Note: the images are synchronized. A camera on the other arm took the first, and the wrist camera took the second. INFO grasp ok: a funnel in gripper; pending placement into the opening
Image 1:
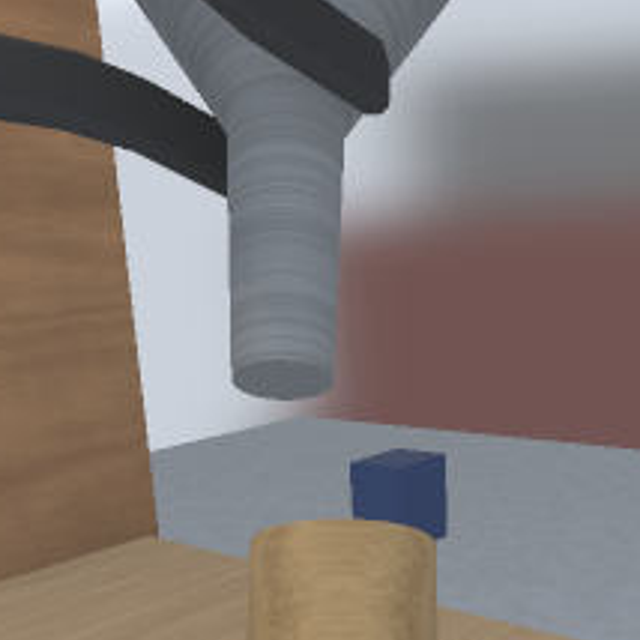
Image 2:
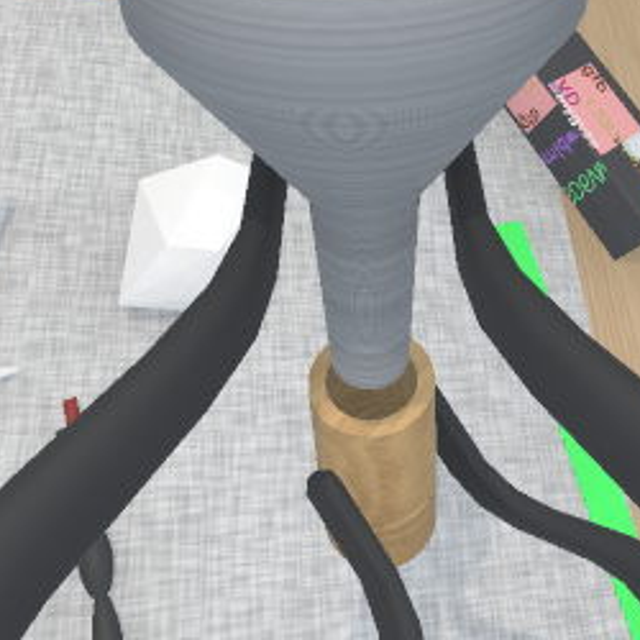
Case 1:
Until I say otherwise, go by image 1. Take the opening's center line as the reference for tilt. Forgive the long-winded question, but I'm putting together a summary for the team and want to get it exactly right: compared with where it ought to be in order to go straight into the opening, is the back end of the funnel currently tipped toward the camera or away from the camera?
Toward

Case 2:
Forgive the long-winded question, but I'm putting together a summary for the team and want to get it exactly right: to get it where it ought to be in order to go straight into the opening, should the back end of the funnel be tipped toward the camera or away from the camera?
Away

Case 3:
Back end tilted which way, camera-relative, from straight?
Toward the camera.

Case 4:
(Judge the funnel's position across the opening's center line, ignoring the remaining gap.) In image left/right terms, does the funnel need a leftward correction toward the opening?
No

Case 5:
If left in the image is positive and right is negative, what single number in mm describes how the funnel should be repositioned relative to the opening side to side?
-7 mm

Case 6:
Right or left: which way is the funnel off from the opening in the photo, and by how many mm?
Left, 7 mm

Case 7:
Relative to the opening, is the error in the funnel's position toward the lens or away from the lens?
Toward the lens

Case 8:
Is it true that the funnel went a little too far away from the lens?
No

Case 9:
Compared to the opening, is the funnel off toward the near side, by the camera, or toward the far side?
Toward the near side, 6 mm.
